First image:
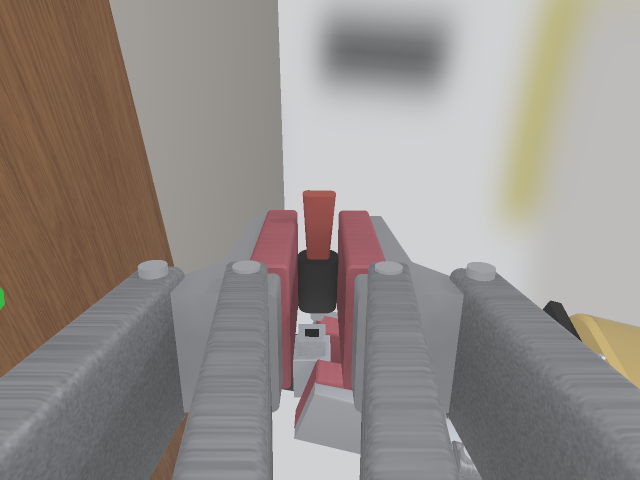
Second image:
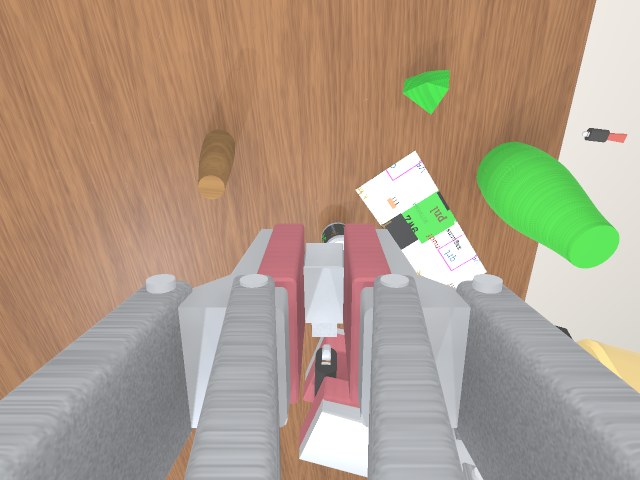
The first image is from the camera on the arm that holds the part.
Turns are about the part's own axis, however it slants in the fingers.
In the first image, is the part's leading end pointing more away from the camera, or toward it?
away
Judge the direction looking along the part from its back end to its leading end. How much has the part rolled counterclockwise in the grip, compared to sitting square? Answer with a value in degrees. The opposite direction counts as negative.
0
